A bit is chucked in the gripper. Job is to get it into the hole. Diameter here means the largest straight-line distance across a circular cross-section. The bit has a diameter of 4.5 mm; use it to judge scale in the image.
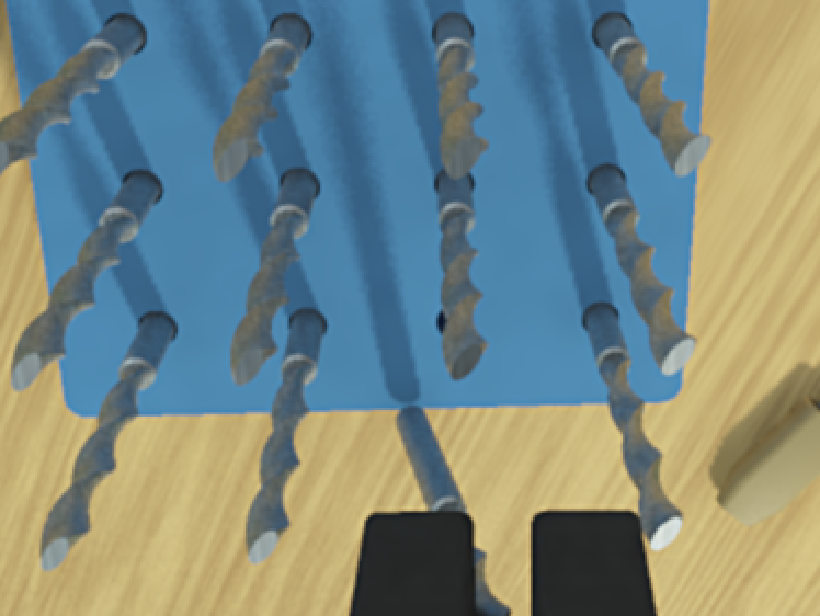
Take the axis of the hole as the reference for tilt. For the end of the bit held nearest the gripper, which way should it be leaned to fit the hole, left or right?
left
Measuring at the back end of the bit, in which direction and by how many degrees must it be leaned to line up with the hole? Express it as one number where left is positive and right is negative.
+10°
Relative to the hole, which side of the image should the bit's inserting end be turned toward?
Right
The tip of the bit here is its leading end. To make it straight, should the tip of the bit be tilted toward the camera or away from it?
The tip should be tilted 8° toward the camera.
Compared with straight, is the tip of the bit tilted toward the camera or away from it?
The tip is tilted 8° away from the camera.
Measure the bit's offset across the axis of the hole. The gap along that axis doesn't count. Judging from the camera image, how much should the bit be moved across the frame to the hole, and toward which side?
6.4 mm toward the right
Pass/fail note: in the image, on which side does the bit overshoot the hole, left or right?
Left
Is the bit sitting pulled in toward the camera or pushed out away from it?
Pushed out away from the camera, 14.0 mm.
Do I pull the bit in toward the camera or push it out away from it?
Pull it in toward the camera, 14.0 mm.
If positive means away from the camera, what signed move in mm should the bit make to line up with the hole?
-14.0 mm
